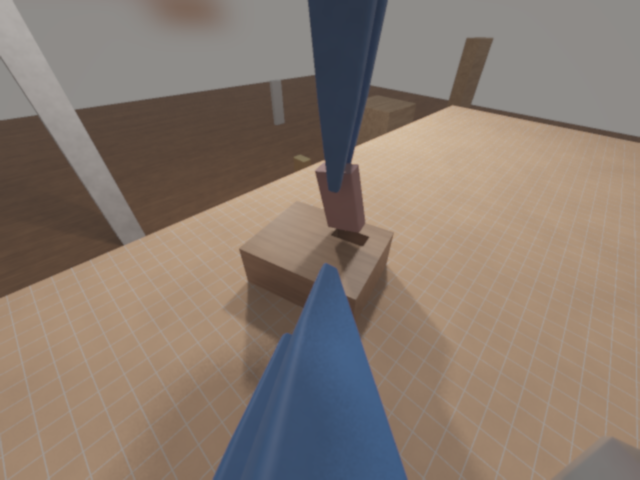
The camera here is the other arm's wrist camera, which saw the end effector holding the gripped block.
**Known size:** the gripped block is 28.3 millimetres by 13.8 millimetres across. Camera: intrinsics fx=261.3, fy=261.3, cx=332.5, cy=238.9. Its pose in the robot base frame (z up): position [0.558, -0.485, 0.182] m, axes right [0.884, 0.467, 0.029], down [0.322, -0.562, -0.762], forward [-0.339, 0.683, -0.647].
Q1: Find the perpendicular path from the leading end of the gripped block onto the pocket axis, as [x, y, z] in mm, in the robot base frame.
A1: [3.7, 0.7, 0.0]
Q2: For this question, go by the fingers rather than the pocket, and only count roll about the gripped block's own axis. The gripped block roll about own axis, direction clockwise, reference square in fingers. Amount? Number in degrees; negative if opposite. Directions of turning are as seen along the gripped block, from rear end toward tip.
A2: 9
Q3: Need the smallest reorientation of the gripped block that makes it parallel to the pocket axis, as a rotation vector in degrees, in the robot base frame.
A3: [-6, 10, 0]
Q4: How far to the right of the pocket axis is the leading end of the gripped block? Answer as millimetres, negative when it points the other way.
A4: -4
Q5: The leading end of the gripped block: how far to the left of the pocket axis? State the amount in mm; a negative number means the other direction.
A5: 4
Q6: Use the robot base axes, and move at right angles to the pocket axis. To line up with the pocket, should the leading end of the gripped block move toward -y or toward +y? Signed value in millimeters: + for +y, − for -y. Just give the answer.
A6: 1
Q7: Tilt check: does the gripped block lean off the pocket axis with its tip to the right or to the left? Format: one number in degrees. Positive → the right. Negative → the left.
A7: 12
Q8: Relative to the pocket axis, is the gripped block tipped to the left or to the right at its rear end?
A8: left
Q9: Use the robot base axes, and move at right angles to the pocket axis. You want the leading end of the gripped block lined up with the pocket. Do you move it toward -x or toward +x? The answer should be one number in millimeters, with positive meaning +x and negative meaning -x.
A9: 4
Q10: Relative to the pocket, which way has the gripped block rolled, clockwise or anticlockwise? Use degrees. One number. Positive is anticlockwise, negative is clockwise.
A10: 1
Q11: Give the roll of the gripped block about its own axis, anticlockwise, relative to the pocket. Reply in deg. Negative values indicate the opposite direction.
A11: 1
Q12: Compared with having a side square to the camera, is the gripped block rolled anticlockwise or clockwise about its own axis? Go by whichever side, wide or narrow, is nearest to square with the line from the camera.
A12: clockwise
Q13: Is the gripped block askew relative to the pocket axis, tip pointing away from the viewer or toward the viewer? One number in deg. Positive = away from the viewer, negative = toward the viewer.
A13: 1
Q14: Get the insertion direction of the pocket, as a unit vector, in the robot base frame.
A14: [0.00, 0.00, -1.00]
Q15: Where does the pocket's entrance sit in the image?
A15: (350, 235)
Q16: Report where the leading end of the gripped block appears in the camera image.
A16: (346, 224)
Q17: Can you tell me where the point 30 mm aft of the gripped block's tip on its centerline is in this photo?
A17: (340, 192)
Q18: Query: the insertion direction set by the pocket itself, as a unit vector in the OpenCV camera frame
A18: [-0.03, 0.76, 0.65]
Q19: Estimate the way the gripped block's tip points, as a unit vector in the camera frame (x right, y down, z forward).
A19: [0.17, 0.75, 0.64]
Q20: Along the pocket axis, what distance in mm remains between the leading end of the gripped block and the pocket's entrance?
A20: 11 mm
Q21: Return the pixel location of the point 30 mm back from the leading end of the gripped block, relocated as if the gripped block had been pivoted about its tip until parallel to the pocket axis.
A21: (349, 191)
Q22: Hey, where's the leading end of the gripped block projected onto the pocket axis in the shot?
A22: (351, 225)
